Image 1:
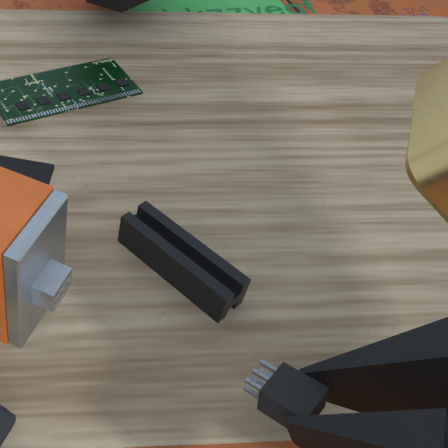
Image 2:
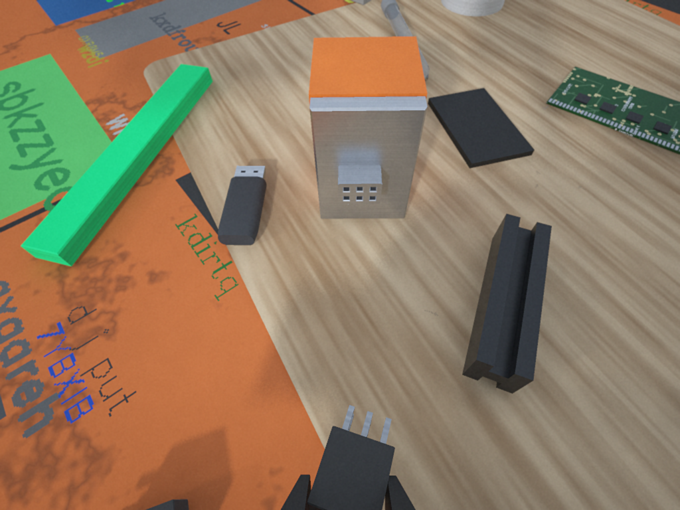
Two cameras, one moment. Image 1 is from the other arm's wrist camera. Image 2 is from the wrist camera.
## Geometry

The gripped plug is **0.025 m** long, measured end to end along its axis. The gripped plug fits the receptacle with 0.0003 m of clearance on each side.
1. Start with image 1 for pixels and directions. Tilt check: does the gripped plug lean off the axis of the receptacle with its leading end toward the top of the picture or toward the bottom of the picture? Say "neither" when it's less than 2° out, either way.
Up
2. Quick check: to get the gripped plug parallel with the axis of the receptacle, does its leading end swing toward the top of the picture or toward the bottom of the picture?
Down
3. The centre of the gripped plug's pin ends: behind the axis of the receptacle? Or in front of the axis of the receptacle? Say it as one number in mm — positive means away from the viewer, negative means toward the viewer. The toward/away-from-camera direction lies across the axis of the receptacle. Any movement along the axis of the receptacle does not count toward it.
3.0
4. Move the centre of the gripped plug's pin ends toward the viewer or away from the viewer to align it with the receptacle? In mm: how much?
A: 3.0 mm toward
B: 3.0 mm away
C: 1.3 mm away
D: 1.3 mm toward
A
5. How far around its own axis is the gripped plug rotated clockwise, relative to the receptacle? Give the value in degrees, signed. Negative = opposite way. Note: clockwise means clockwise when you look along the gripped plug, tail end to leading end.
0
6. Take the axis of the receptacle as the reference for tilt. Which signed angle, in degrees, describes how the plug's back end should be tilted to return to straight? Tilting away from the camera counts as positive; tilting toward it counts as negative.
+20°
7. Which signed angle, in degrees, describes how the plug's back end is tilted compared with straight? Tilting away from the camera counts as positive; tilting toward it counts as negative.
-20°
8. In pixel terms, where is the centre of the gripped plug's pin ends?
x=252, y=374
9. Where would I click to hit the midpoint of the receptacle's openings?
x=62, y=290
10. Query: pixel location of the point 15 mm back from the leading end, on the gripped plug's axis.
x=289, y=397
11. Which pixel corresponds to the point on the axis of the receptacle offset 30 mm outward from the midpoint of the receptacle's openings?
x=131, y=319
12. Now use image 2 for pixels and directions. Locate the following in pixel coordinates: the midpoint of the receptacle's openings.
x=359, y=194
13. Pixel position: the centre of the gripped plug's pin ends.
x=369, y=416
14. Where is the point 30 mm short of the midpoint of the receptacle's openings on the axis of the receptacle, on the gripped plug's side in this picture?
x=361, y=260
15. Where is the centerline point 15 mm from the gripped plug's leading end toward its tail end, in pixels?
x=353, y=475
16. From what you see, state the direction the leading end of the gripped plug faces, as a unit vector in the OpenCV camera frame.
[0.31, -0.68, 0.67]
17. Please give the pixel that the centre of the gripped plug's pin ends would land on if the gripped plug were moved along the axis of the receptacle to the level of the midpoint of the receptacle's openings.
x=362, y=199
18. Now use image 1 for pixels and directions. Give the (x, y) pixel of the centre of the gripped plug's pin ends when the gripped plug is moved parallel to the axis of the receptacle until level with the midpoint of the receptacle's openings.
x=64, y=291
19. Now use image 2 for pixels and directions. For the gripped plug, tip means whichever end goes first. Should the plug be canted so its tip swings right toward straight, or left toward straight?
Left
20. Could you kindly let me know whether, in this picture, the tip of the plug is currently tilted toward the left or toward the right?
The tip is tilted toward the right.
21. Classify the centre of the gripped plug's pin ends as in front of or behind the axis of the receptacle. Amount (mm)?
Behind, 2.9 mm
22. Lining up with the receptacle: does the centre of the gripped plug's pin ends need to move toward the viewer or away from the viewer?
Toward
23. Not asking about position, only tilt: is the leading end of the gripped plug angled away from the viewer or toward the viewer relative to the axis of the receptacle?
Away
